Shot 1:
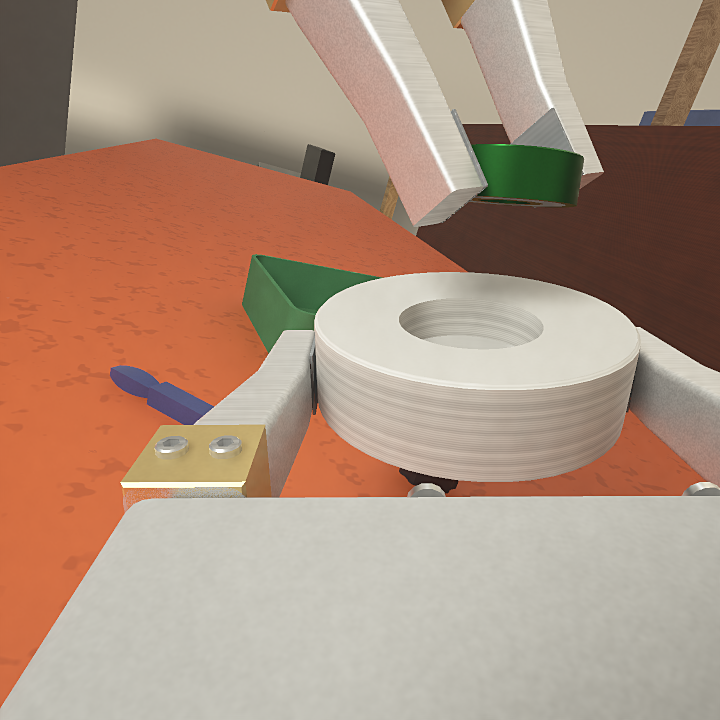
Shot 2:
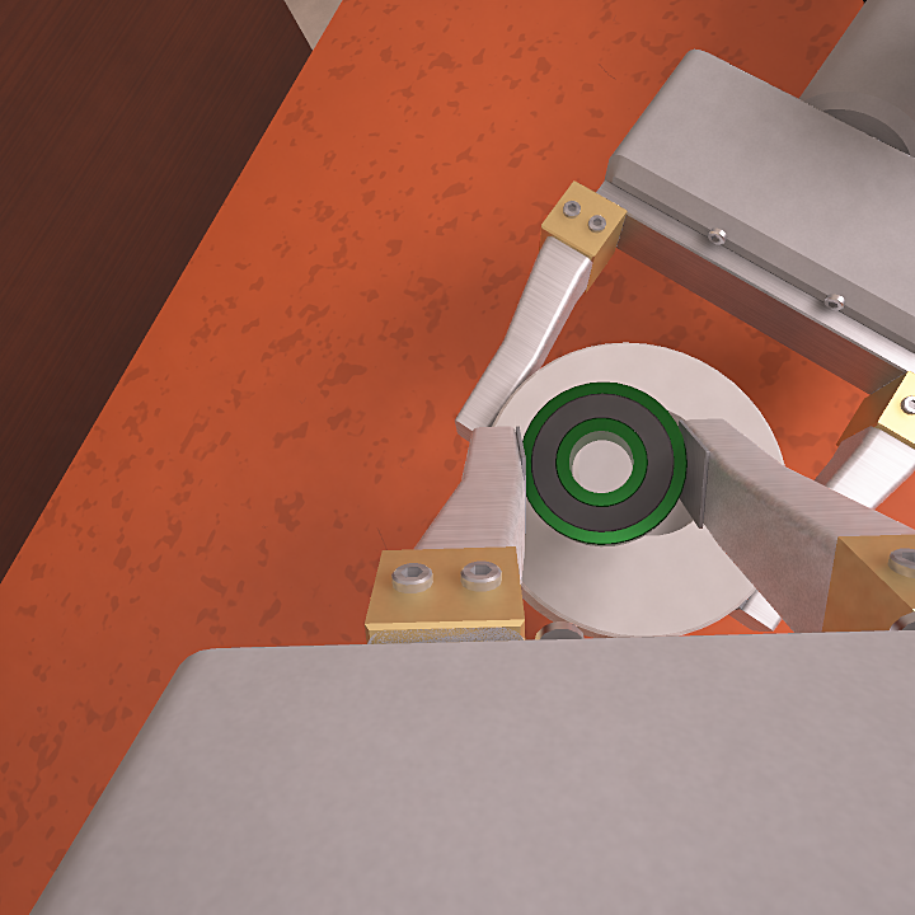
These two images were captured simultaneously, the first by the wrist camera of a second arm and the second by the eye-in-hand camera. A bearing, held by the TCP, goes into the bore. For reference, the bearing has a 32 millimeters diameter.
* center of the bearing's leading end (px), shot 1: (504, 201)
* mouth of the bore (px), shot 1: (469, 320)
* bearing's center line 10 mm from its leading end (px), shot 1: (510, 156)
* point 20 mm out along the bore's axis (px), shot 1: (476, 233)
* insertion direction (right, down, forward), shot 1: [0.00, 0.91, 0.42]
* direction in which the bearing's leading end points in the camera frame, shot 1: [-0.08, 0.97, 0.24]
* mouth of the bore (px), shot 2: (646, 469)
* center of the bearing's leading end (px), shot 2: (602, 469)
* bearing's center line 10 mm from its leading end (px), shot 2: (601, 461)
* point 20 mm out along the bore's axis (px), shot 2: (666, 445)
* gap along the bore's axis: 24.5 mm
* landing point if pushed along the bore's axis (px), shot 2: (586, 495)
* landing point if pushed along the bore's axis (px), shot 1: (493, 301)
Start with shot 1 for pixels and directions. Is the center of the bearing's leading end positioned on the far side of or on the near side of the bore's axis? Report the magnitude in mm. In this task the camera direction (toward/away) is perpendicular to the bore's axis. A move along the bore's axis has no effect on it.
15.1 mm to the far side
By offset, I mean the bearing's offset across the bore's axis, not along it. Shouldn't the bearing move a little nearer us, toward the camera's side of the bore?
Yes
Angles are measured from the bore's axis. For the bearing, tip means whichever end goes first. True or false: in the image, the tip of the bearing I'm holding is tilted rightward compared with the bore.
False
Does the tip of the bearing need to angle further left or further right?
Further right
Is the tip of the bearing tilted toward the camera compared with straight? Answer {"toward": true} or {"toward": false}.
{"toward": true}
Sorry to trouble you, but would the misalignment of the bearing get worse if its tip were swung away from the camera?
No
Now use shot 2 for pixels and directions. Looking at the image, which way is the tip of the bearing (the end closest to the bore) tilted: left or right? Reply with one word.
right
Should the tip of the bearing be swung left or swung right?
It should be swung left.
